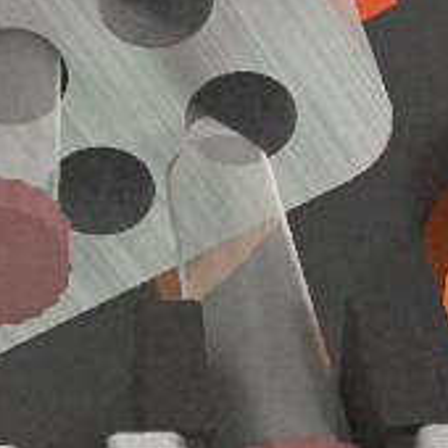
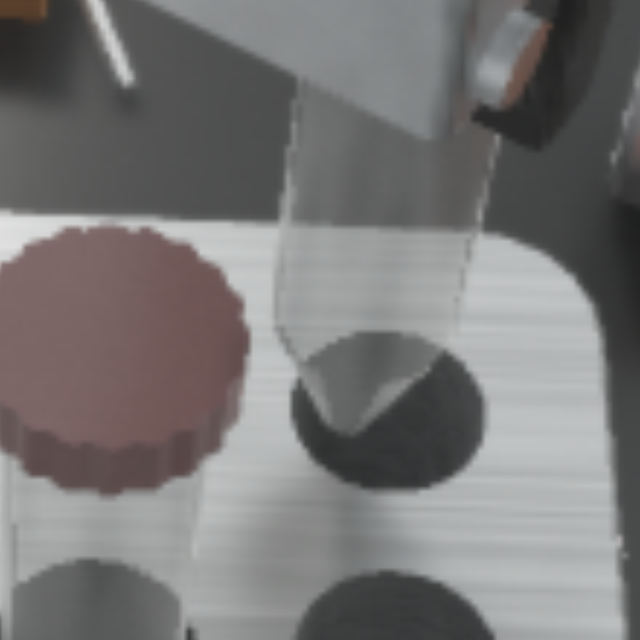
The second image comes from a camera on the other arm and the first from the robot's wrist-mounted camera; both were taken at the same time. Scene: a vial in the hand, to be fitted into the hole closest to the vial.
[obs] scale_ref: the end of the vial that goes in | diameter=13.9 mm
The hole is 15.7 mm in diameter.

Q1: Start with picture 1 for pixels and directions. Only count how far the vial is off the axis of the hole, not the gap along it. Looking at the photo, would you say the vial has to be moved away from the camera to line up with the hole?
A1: Yes
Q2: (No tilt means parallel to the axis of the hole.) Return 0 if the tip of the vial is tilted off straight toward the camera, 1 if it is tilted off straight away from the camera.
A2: 1
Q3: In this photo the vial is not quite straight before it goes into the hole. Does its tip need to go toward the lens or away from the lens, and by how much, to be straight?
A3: Toward the lens, 1.8°
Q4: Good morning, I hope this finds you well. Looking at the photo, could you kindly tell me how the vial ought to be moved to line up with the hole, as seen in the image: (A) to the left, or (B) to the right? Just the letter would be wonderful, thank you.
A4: B
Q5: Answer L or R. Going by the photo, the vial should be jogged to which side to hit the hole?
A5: R
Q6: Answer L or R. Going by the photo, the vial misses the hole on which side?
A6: L
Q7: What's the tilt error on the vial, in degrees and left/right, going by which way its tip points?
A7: 3.0° left
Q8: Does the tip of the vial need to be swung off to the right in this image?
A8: Yes.
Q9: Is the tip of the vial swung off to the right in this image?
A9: No.
